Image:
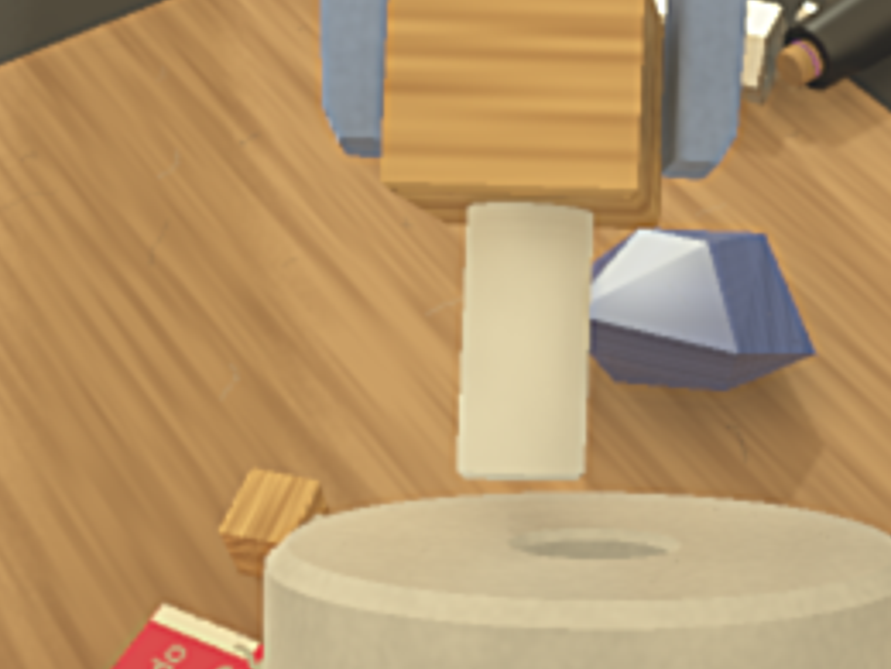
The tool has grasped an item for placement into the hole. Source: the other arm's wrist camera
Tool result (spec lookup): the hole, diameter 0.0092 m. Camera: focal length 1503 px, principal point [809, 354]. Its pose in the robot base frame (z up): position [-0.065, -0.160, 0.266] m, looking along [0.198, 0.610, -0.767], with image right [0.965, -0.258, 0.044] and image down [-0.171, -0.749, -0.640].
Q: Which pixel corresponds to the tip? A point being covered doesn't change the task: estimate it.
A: [520, 478]
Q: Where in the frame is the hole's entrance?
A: [594, 543]
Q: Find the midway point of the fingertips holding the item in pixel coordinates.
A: [531, 159]
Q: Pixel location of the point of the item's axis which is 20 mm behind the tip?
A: [532, 170]
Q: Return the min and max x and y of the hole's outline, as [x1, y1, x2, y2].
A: [517, 530, 670, 557]
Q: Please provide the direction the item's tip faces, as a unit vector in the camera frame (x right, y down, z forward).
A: [-0.03, 1.00, -0.05]
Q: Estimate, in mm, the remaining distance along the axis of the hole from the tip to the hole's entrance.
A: 2.8 mm
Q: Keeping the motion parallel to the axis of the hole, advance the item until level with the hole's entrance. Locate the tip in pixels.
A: [519, 522]
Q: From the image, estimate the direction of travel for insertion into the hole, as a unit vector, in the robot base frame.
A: [-0.20, -0.71, -0.68]
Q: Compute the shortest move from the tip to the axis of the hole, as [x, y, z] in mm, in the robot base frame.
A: [4.2, -5.8, 4.9]
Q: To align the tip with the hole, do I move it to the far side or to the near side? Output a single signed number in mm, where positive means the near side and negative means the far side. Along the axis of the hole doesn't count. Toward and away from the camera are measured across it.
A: 7.3
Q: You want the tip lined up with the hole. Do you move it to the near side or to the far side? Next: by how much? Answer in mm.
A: 7.3 mm to the near side
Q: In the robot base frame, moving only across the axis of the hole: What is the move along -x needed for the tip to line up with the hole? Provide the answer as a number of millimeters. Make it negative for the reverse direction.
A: -4.2
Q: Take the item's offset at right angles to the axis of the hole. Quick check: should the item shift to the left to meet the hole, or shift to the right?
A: It should shift to the right.
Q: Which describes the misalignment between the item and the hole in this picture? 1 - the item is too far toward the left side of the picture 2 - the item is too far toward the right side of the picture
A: 1
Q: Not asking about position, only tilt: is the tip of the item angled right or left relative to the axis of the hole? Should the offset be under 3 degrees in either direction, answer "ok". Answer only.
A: ok
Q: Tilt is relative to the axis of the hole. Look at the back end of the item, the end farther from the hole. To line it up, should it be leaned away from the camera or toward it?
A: Toward it
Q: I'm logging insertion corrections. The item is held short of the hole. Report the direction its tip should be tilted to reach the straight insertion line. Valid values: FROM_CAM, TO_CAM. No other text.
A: FROM_CAM
